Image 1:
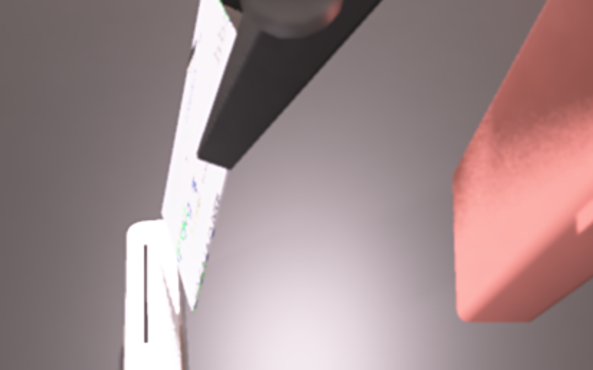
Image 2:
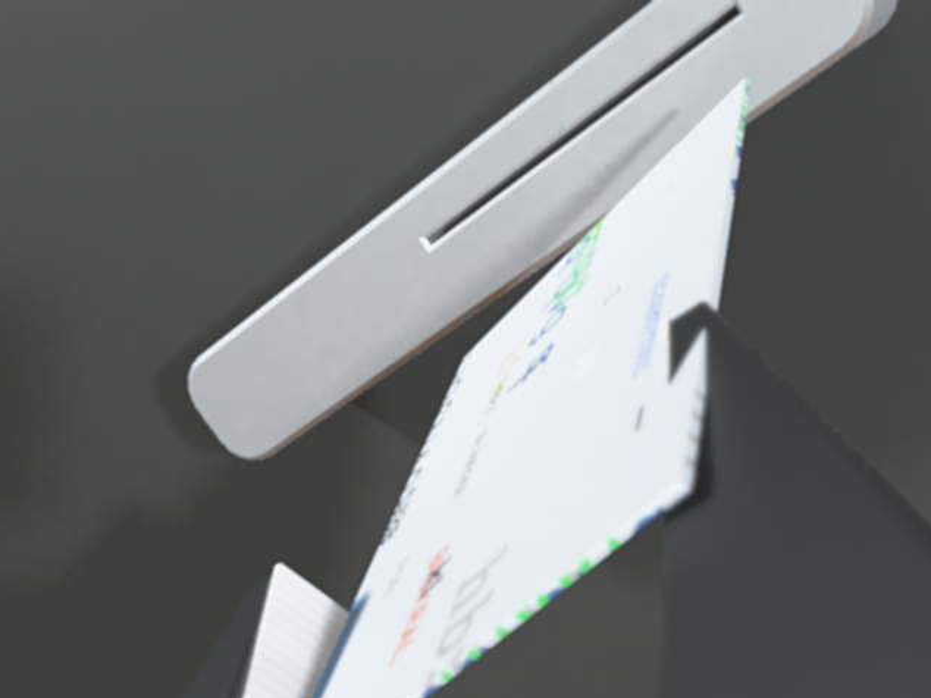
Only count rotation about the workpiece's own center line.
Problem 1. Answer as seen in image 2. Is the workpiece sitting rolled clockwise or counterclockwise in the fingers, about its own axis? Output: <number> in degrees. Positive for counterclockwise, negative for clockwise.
10
